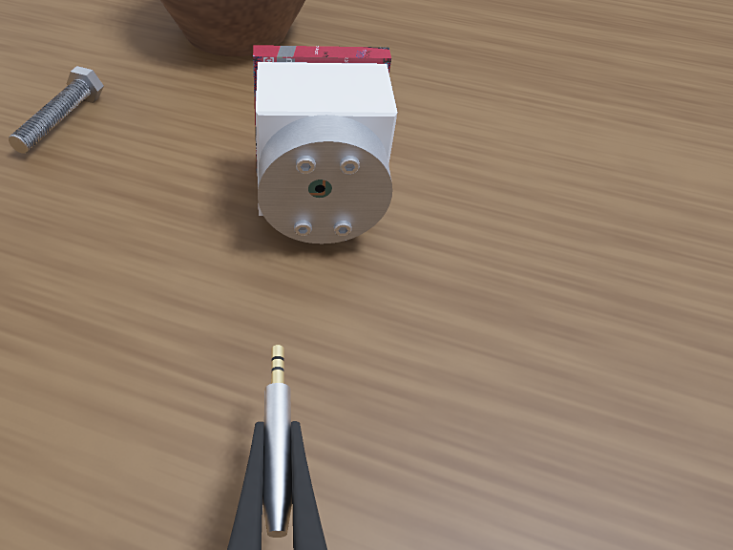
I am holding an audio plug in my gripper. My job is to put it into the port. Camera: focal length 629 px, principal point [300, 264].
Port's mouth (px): [320, 188]
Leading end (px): [277, 347]
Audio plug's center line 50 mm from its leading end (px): [277, 525]
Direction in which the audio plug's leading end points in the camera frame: [-0.02, -0.73, 0.68]
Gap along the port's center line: 68.1 mm
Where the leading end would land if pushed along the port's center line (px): [278, 190]

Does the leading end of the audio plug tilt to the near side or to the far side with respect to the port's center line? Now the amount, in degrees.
0°

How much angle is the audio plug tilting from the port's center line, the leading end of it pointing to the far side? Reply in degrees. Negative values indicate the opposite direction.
0

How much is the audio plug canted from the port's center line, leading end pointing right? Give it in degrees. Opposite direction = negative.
0

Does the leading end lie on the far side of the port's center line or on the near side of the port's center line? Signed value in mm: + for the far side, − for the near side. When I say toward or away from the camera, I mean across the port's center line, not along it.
0.0

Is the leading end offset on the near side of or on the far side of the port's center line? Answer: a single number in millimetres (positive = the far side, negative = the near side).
0.0
